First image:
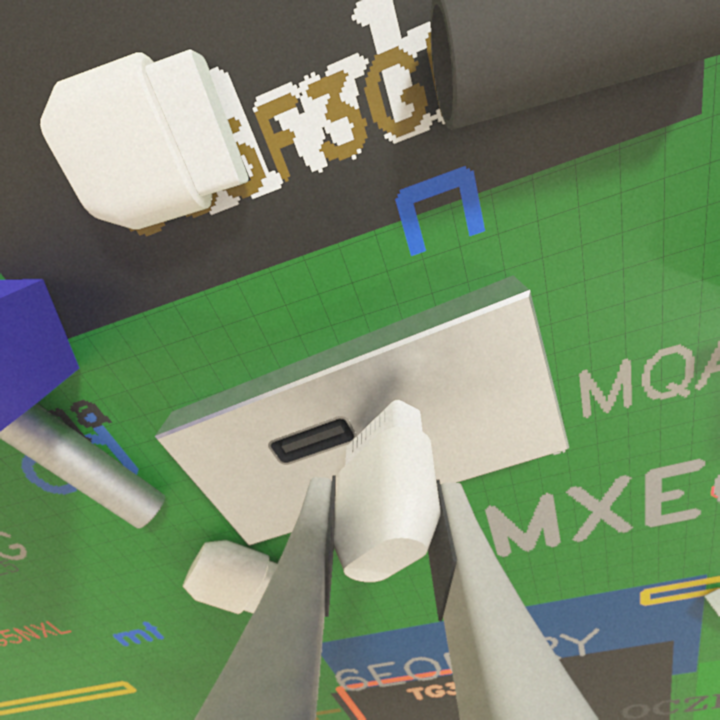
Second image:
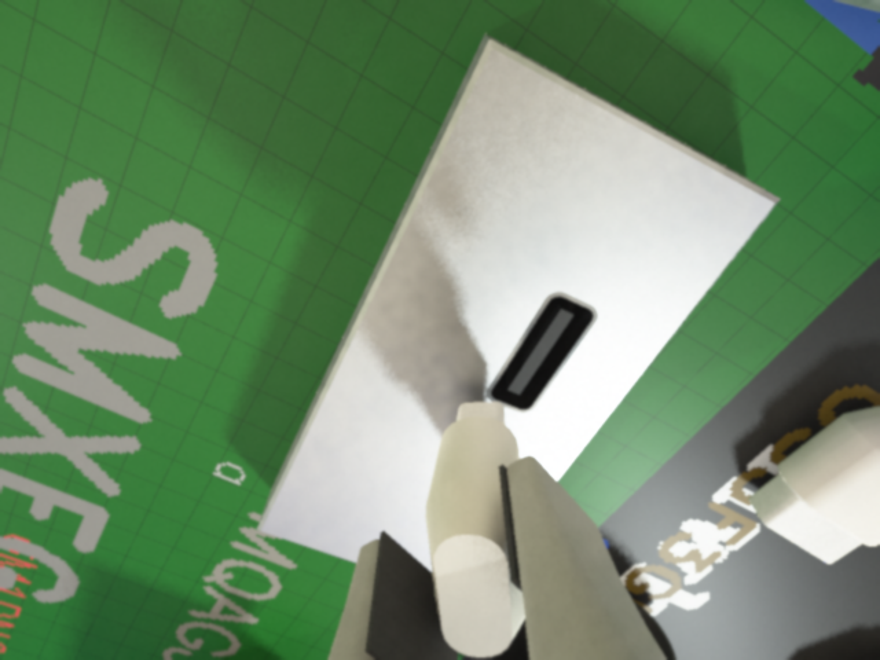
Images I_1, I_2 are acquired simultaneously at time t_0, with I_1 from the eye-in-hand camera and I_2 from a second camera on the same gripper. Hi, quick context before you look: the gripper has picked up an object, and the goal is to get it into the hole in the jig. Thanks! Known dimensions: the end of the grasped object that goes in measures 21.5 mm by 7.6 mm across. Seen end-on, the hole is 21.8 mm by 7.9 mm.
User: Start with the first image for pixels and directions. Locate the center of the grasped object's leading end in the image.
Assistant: (381, 430)
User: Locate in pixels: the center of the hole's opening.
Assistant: (312, 441)
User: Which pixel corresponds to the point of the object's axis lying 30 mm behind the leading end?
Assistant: (383, 556)
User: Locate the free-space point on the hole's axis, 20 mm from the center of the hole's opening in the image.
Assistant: (302, 501)
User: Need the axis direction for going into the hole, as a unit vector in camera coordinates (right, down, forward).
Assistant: [0.01, -0.49, 0.87]
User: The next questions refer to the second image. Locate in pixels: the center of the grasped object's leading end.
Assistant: (485, 458)
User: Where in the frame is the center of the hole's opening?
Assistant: (540, 356)
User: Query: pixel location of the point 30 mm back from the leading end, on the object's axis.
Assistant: (474, 592)
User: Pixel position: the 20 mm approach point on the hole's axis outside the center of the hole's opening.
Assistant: (559, 435)
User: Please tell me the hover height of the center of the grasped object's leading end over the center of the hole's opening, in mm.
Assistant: 5.2 mm
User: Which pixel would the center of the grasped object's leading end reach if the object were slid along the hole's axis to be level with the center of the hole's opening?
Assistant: (484, 438)
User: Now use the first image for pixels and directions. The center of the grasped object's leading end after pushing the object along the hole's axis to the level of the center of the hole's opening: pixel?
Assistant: (380, 417)
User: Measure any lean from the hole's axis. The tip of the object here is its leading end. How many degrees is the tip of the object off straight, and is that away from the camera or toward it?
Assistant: 11°, toward the camera
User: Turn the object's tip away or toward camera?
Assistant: away
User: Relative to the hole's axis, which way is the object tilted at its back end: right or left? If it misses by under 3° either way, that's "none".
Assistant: none
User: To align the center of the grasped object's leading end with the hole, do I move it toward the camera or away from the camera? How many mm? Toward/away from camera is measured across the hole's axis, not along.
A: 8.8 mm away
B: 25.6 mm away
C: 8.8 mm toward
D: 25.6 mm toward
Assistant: A
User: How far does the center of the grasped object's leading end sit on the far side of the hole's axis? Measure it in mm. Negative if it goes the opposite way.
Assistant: -8.8
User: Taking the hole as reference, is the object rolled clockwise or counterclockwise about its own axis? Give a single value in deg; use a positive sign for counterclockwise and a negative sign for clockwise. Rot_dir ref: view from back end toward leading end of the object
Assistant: 32
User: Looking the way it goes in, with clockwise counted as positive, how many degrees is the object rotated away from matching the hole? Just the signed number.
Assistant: -32
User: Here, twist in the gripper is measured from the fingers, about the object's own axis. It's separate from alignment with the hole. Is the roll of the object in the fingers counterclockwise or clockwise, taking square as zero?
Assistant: clockwise
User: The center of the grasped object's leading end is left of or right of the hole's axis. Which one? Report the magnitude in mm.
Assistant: right, 17.0 mm
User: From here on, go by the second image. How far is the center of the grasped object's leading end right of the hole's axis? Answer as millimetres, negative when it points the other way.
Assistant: -11.4
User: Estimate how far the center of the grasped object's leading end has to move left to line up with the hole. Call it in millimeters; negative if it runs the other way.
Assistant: -11.4
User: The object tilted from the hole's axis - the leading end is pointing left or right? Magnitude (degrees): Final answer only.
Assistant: right, 4°
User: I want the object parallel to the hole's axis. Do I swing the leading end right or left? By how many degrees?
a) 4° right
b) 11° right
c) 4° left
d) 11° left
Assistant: c
